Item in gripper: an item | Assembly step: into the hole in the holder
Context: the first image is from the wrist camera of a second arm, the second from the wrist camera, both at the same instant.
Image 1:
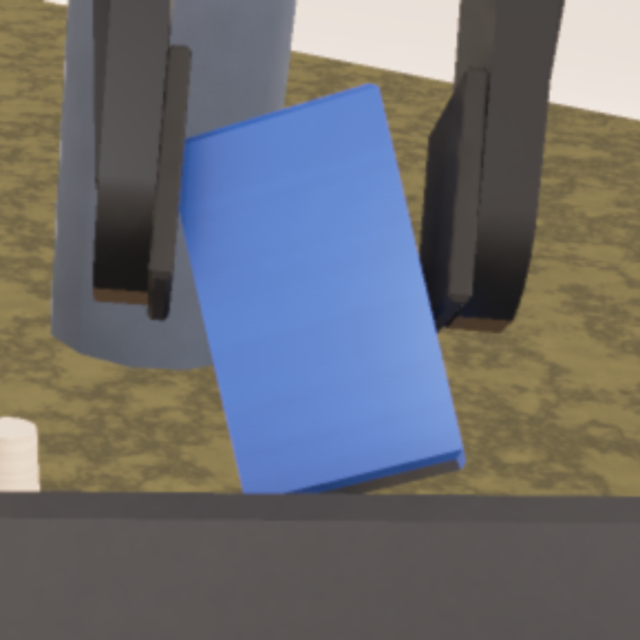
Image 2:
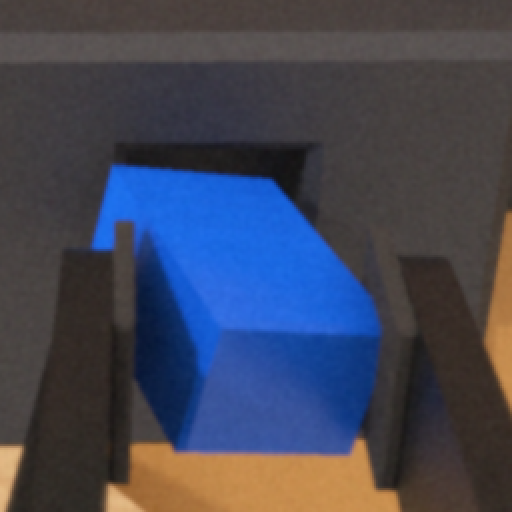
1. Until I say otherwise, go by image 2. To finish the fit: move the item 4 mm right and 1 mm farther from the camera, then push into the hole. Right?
Not yet. Swing the item's rear end 13° left and 3° closer to the camera, pivoting on its leading end. Roll it 12° counterclockwise, as seen from its rear end. Then make that move, and guide it straight in.

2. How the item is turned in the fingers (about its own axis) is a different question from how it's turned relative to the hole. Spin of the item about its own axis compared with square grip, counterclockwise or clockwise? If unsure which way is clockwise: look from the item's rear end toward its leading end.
Clockwise

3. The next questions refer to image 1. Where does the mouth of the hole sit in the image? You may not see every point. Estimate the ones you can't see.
[307, 516]

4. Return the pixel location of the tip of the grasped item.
[361, 488]

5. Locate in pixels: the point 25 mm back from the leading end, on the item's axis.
[283, 151]

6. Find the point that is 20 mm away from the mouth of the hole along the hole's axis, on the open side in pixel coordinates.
[309, 238]

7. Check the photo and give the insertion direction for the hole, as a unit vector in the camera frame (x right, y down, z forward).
[-0.01, 1.00, -0.02]

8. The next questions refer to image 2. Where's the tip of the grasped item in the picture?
[175, 229]

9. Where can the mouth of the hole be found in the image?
[215, 218]

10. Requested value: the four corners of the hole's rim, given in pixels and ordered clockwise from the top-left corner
[128, 155], [309, 154], [297, 278], [124, 281]

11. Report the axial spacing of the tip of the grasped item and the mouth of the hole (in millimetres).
2 mm

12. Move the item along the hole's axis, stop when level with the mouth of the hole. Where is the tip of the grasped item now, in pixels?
[173, 218]

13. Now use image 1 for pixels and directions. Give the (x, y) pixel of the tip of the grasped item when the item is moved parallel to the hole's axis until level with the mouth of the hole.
[360, 516]
